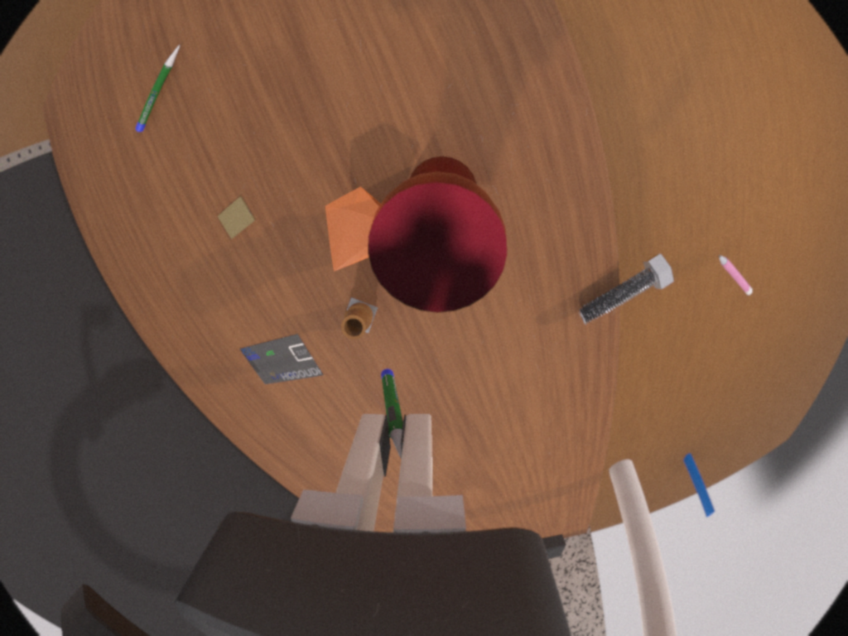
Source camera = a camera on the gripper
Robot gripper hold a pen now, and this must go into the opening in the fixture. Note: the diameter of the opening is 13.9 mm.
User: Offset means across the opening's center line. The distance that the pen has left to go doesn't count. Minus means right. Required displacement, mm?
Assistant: 32.7 mm
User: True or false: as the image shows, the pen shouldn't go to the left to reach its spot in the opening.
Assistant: False
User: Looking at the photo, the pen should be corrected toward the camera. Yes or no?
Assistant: Yes
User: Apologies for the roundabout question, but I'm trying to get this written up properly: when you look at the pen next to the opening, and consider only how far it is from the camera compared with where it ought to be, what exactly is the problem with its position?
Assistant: It's too far from the camera
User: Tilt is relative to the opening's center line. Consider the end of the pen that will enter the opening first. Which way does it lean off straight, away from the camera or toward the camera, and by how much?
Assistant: Toward the camera, 2°
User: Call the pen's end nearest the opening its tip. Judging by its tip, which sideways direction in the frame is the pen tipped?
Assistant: Left
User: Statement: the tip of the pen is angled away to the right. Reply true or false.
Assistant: false
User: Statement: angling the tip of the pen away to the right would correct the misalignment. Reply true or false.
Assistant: true
